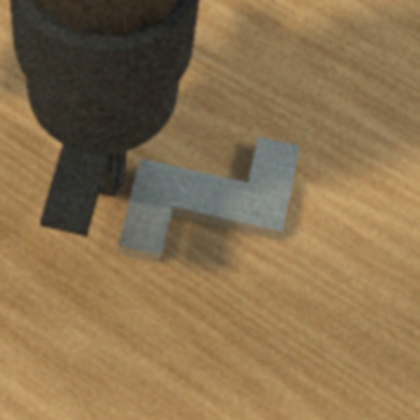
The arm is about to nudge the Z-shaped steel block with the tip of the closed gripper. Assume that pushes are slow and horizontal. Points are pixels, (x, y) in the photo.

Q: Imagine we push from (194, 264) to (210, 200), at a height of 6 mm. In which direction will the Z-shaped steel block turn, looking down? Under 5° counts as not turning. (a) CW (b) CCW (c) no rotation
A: c
